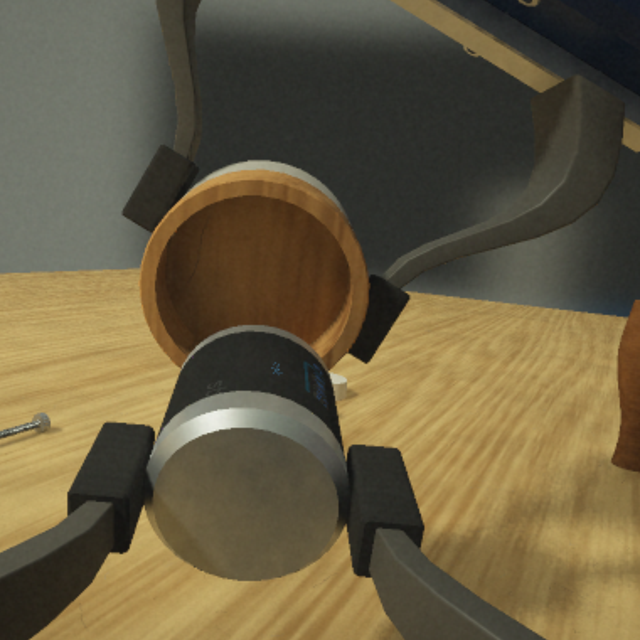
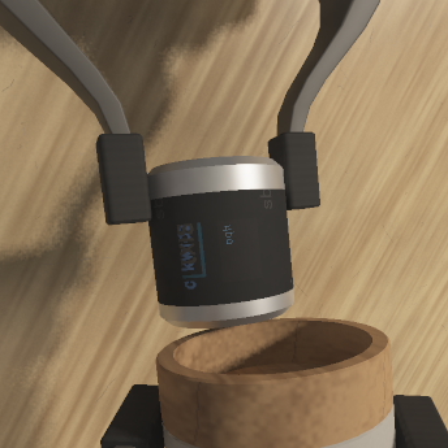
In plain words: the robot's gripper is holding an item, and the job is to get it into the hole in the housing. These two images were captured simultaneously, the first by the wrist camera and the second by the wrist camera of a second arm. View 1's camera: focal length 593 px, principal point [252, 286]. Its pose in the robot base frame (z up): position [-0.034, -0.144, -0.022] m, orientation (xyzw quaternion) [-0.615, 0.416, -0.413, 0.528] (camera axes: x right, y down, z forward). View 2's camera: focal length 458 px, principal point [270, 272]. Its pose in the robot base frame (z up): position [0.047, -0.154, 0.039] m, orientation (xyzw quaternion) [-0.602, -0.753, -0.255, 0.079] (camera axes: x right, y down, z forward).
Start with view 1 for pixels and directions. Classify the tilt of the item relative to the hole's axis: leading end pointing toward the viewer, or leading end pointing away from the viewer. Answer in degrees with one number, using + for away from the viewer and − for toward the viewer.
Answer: 0
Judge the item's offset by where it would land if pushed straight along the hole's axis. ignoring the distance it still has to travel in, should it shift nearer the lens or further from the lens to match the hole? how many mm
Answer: nearer the lens, 20.3 mm
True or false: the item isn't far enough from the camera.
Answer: False
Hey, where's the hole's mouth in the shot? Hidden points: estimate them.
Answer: [252, 293]
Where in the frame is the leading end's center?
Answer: [255, 392]
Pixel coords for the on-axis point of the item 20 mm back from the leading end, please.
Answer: [250, 449]
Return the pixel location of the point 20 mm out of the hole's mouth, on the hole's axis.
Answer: [245, 333]
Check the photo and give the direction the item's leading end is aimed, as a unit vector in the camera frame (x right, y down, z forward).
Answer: [0.05, -0.33, 0.94]
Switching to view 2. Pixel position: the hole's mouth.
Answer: [272, 342]
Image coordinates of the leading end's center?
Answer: [228, 314]
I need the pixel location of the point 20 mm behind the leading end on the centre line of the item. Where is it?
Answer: [220, 231]
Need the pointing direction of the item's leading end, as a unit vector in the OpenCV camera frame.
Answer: [0.09, 0.99, 0.11]
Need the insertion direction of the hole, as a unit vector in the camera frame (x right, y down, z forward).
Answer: [0.08, 0.99, 0.11]
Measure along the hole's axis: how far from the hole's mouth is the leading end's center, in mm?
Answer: 3.0 mm
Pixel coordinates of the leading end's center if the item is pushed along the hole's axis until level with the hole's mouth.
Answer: [230, 326]
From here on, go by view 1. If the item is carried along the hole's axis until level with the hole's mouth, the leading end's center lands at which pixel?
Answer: [255, 385]
